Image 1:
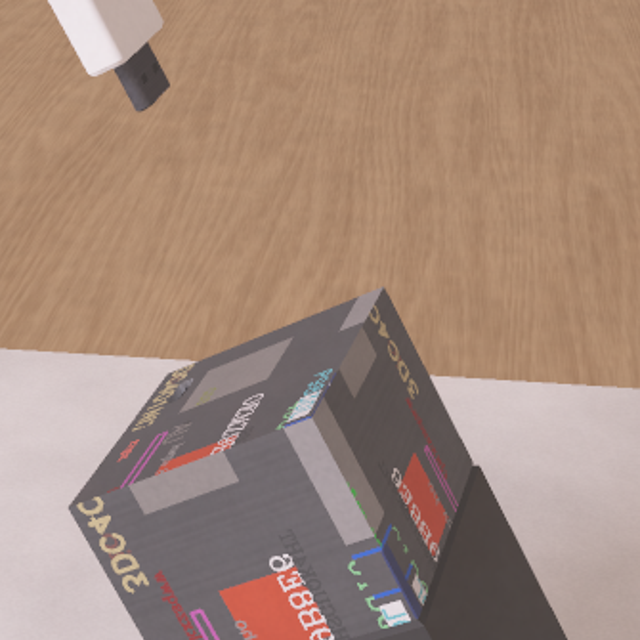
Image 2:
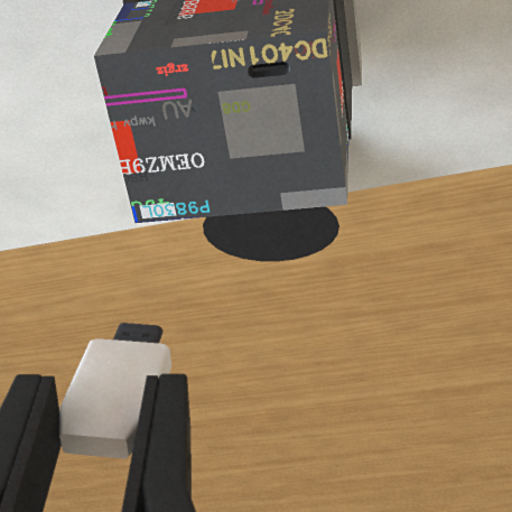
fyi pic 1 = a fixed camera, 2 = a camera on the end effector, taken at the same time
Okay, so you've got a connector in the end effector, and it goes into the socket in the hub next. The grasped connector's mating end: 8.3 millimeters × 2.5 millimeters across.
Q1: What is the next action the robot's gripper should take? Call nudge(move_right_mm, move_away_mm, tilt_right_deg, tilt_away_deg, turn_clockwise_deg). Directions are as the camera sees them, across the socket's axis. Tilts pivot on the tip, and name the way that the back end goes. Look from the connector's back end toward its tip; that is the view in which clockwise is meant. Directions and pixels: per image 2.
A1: nudge(11.2, -36.3, 3, -3, -7)
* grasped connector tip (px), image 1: (154, 99)
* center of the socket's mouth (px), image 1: (180, 391)
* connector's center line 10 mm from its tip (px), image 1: (117, 30)
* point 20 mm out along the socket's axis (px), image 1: (119, 279)
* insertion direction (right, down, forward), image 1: [0.49, 0.84, 0.24]
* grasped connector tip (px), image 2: (141, 328)
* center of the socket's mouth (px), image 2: (268, 69)
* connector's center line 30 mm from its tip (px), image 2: (94, 446)
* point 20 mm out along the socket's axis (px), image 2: (260, 111)
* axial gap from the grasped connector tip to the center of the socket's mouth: 44.6 mm
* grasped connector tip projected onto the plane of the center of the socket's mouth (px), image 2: (177, 206)
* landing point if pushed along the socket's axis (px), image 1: (309, 393)
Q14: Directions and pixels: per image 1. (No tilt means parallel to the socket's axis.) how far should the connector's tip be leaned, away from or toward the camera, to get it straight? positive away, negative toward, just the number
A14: -5°
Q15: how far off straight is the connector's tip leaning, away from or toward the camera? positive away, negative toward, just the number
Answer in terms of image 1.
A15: +5°
